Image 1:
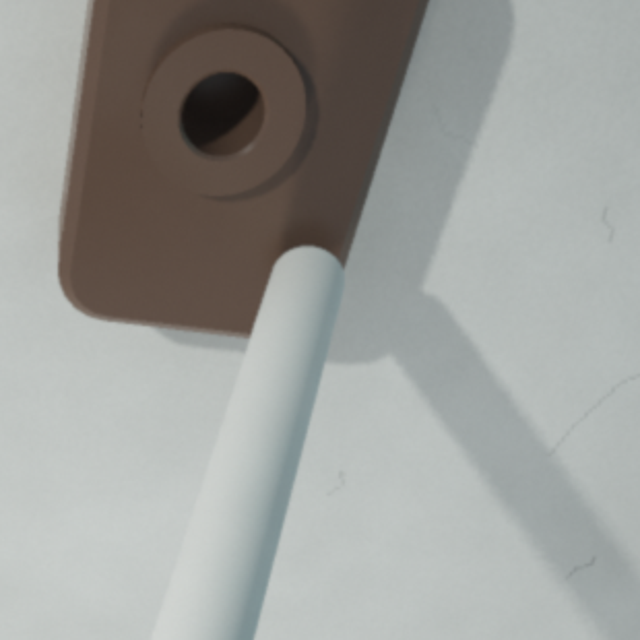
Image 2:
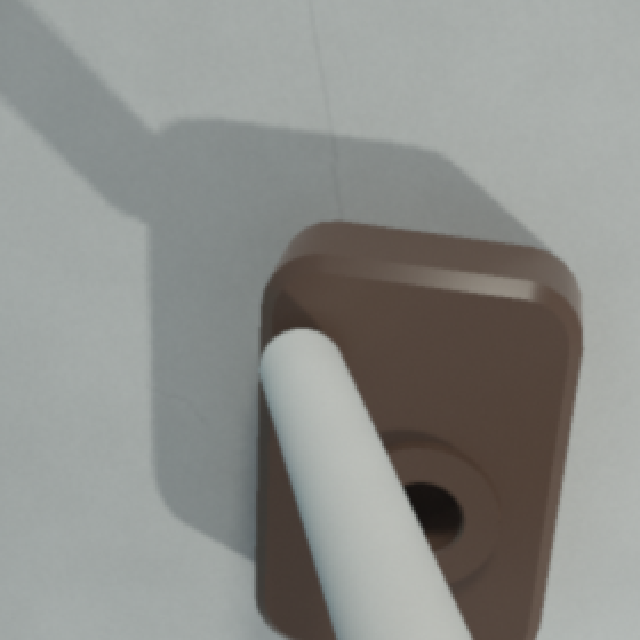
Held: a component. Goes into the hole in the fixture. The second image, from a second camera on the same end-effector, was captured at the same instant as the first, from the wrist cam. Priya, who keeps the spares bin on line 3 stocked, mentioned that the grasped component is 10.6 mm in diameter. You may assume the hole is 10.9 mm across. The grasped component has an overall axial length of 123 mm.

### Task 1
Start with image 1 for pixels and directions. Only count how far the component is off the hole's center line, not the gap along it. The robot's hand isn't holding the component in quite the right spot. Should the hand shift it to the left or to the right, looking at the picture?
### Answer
It should shift it to the left.
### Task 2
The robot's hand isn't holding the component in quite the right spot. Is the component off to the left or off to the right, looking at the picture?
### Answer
It's off to the right.
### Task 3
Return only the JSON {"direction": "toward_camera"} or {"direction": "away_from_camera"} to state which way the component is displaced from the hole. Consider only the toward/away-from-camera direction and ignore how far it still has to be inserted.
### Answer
{"direction": "away_from_camera"}
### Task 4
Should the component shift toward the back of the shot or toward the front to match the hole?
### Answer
Toward the front
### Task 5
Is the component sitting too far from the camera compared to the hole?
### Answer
Yes
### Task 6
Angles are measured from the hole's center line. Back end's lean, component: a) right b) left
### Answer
b
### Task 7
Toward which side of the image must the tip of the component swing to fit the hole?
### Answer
Left
